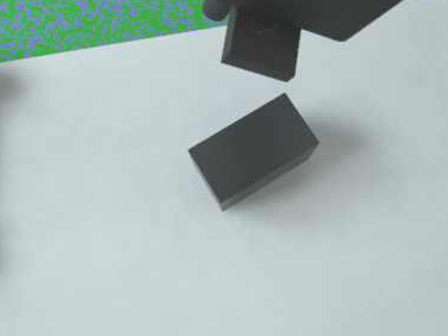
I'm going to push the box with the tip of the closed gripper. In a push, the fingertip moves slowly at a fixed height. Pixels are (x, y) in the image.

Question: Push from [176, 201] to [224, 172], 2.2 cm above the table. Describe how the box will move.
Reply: It slides along with almost no turn.
